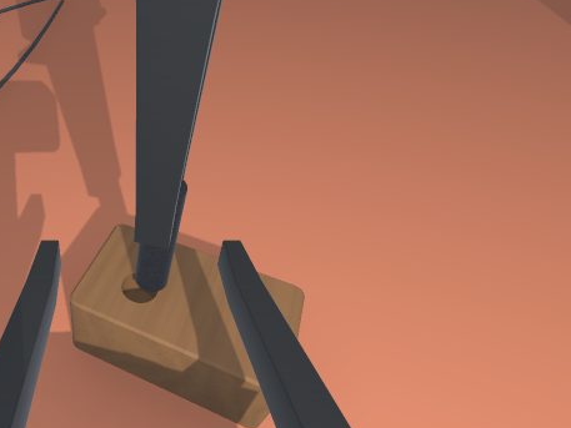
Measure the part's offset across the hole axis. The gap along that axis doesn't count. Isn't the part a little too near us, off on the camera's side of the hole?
No
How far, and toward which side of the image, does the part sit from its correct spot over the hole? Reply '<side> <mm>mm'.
right 4mm
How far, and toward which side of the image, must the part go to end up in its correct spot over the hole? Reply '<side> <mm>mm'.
left 4mm
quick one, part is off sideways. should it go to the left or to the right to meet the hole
to the left
